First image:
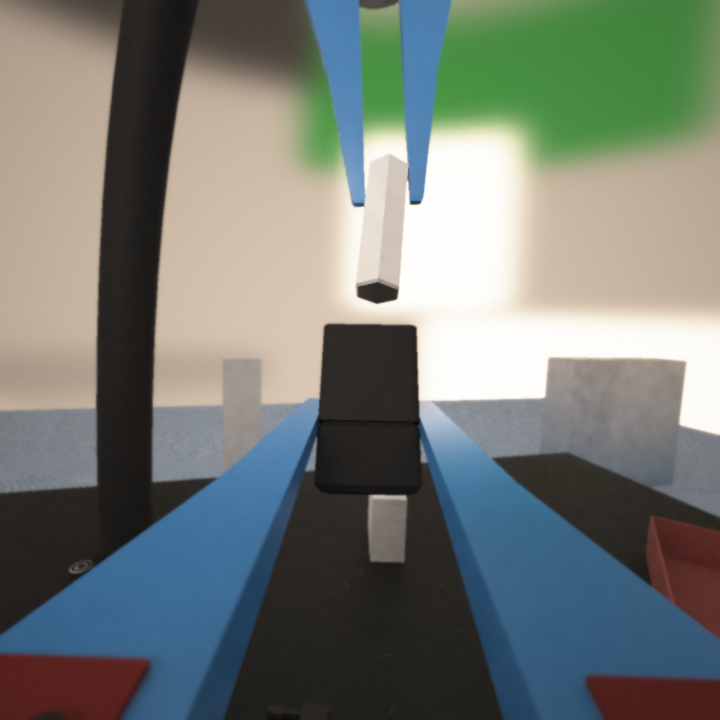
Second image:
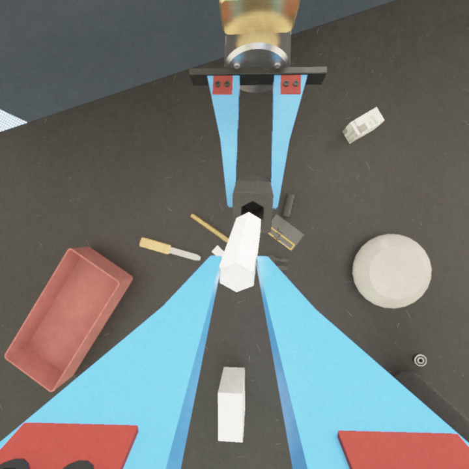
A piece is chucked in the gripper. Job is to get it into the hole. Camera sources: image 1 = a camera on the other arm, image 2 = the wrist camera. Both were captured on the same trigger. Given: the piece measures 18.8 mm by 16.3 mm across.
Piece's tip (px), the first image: (377, 293)
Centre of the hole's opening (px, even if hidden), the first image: (370, 343)
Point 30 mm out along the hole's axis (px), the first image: (371, 271)
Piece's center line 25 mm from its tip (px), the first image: (382, 238)
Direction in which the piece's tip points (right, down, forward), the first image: [-0.10, 0.94, -0.34]
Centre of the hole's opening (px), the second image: (252, 213)
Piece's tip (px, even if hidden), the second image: (248, 224)
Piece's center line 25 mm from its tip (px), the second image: (244, 241)
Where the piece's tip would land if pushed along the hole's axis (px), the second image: (249, 213)
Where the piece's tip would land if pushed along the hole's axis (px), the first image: (376, 343)
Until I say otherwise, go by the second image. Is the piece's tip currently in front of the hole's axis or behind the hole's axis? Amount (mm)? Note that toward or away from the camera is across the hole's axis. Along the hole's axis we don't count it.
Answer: 0.1 mm behind
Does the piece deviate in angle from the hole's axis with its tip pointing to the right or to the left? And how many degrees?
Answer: 4° right
